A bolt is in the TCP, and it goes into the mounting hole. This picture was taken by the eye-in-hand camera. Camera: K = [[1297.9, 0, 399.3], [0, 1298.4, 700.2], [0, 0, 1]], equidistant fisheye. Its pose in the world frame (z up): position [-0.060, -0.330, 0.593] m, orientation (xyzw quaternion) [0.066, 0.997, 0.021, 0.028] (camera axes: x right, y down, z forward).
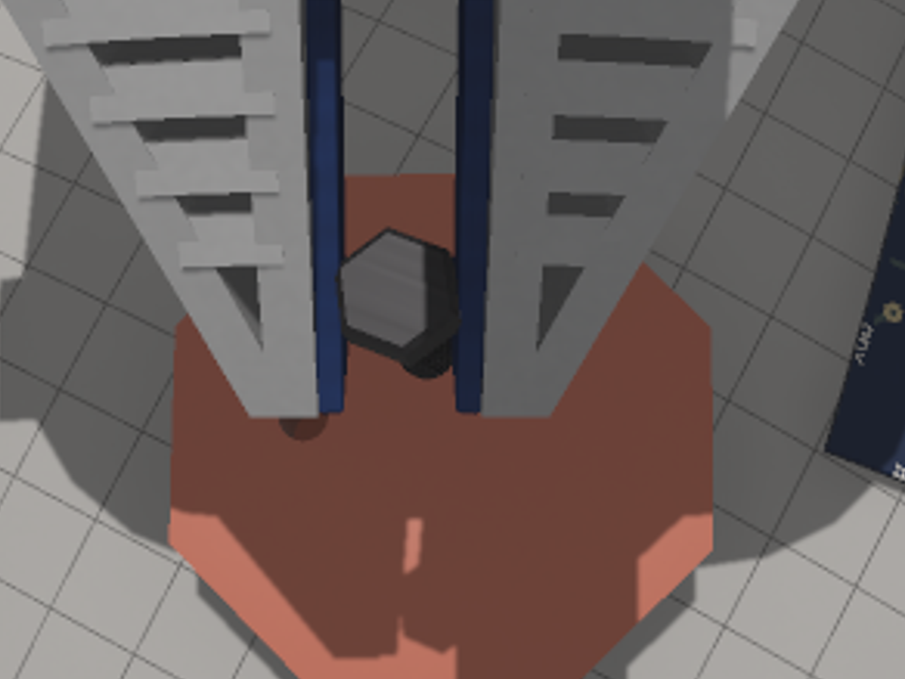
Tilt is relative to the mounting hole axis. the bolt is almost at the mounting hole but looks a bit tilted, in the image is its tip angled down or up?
its tip is angled up.
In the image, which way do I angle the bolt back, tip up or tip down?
Tip down
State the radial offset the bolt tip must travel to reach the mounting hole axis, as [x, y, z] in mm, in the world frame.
[11.5, -1.8, 0.0]
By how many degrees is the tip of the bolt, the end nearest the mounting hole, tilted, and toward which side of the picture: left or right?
3° to the right
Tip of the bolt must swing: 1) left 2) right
1
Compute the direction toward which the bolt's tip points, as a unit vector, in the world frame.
[-0.06, -0.04, -1.00]
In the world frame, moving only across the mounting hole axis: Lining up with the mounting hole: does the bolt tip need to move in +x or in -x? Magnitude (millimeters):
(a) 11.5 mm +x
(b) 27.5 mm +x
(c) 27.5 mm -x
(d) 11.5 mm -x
a
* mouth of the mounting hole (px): (303, 416)
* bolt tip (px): (427, 351)
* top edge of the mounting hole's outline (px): (303, 392)
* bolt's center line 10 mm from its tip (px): (412, 321)
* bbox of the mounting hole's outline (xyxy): [278, 392, 328, 441]
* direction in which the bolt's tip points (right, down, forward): [0.11, -0.09, 0.99]
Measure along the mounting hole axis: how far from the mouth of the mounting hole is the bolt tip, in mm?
Unclear when looking along the axis: probably 16 to 28 mm. A side view would settle it.
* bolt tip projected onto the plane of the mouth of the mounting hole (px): (437, 418)
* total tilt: 4°
